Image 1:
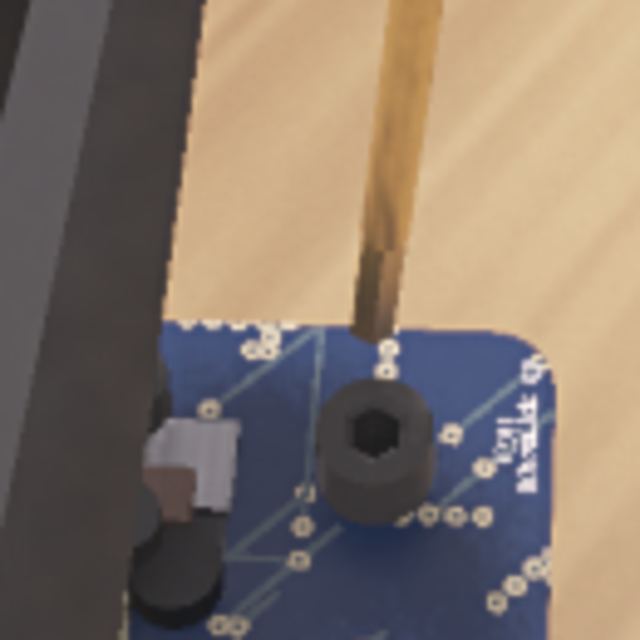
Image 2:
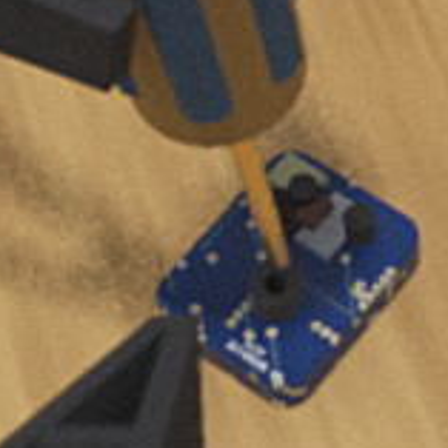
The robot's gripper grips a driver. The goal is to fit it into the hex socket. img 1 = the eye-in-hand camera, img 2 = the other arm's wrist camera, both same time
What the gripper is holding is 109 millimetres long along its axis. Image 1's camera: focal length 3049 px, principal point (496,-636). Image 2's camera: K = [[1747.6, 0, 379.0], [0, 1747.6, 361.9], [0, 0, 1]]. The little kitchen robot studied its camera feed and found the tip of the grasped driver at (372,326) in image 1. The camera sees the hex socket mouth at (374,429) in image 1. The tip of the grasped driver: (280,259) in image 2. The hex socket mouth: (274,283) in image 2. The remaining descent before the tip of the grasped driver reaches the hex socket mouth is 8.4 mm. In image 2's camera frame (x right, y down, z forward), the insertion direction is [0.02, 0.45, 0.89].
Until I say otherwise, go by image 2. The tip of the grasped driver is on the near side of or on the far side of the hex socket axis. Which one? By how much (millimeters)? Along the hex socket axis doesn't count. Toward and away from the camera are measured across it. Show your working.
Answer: Image 2: leading end at (280,259), hex socket at (274,283)
Image 1: leading end at (372,326), hex socket at (374,429)
Let g be the gap along the axis, d the offset away from image 2's camera, and s the offset to the right in image 2
s ≈ 1.3 mm
In image 2 it looks 3.1 mm out along the axis: 0.49 g + 0.87 d = 3.1
In image 1 it looks 6.0 mm out along the axis: 0.53 g - 0.54 d + 0.65 s = 6.0
Solving: g = 8.5 mm, d = -1.2 mm
So: 1.2 mm to the near side

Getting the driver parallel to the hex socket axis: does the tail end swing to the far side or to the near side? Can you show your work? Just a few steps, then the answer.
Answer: If it were straight, the driver would be seen about 30° from end-on
It's seen about 27° from end-on
Its tail end leans 30 - 27 = 3° to the near side, so its leading end points to the far side
So: far side

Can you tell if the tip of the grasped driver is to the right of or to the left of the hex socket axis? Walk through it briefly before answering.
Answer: Leading end at (280,259), hex socket at (274,283)
Gap along the axis ≈ 8.4 mm
Pushed straight in, it lands at (284,289)
Its miss has a component of 9.3 px right
Scale that way ≈ 7.14 px/mm
Offset = 9.3 / 7.14 = 1.3 mm
So: right

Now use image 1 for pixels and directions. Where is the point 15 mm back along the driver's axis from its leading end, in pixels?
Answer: (392,178)

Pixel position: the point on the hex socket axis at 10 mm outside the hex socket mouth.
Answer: (370,336)

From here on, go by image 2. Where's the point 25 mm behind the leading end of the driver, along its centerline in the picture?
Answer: (251,171)

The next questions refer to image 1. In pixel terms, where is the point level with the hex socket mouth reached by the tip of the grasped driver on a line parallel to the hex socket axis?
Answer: (375,404)
